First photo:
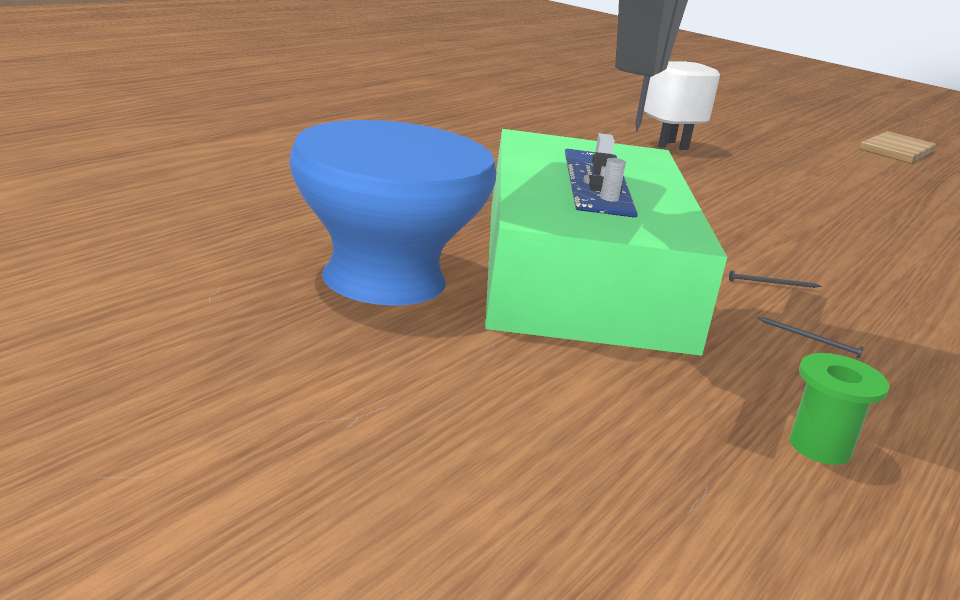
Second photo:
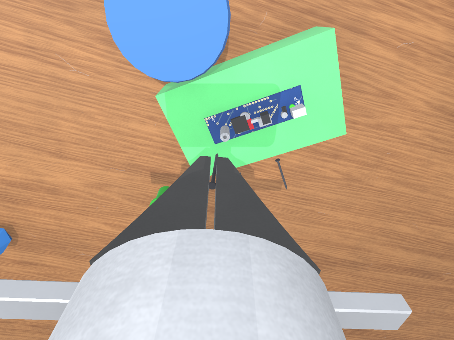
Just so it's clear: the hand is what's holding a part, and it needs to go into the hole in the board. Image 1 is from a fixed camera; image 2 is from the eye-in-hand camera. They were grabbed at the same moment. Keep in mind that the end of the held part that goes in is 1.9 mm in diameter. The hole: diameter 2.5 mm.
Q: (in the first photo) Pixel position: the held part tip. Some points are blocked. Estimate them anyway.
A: (636, 131)

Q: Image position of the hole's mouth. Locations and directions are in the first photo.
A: (616, 160)

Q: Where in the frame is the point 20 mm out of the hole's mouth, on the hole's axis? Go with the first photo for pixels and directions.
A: (627, 102)

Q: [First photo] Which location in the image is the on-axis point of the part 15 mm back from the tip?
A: (645, 86)

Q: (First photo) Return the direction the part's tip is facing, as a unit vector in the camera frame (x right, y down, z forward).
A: [-0.10, 0.88, 0.46]

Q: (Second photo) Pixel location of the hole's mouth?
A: (224, 137)

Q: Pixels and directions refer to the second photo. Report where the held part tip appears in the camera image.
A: (217, 153)

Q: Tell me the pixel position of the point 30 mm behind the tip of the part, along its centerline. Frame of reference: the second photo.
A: (213, 179)

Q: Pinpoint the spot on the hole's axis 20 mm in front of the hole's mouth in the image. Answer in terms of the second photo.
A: (224, 150)

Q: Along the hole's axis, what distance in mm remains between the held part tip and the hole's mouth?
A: 12.3 mm

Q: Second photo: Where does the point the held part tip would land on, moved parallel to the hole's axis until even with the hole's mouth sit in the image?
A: (217, 145)

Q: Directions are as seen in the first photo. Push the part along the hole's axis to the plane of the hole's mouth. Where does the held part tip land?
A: (629, 167)

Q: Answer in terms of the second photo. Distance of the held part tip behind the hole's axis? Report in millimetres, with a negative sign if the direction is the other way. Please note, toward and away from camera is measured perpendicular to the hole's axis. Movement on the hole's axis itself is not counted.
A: 5.8

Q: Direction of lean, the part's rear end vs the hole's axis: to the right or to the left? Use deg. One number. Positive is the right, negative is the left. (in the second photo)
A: -3

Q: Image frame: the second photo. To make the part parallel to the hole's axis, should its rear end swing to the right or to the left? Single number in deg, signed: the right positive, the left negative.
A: 3

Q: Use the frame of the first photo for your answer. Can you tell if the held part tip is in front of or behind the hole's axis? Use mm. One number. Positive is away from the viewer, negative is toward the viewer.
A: -5.8

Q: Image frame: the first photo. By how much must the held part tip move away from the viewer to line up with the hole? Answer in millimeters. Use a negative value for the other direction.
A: 5.8
